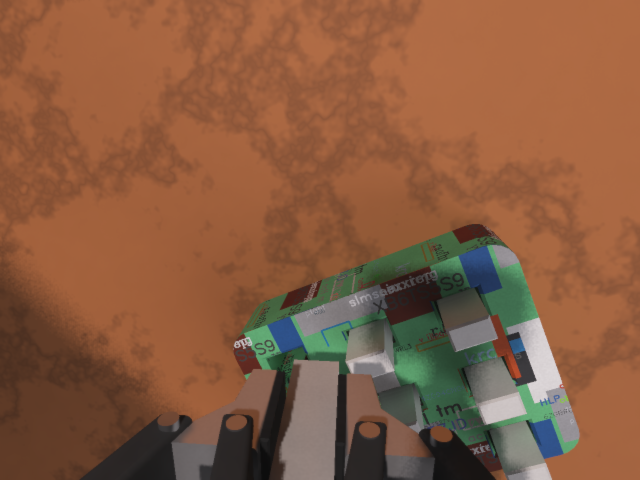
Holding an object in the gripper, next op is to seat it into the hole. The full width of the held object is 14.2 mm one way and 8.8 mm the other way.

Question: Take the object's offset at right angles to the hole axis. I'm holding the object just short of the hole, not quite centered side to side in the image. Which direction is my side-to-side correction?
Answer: Leftward.

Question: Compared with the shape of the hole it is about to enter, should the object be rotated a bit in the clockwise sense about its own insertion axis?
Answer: No

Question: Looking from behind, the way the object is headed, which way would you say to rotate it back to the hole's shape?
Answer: Counterclockwise.

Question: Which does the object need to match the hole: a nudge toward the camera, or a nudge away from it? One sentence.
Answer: It needs a nudge away from the camera.

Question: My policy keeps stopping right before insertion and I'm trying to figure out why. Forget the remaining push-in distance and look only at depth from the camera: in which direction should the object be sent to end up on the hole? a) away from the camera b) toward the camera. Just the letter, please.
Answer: a

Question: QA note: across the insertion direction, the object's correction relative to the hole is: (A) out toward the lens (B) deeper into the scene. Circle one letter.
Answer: B

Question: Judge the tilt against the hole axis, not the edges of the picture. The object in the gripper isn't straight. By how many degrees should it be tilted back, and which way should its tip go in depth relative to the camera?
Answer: 2°, tip away from the camera

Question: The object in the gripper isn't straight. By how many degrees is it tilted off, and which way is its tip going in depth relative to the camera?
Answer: 2°, tip toward the camera

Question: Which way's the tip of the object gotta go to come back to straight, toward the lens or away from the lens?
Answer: Away

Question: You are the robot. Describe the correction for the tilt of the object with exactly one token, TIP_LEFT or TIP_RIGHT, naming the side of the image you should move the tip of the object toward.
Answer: TIP_RIGHT

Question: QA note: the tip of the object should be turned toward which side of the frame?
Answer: Right
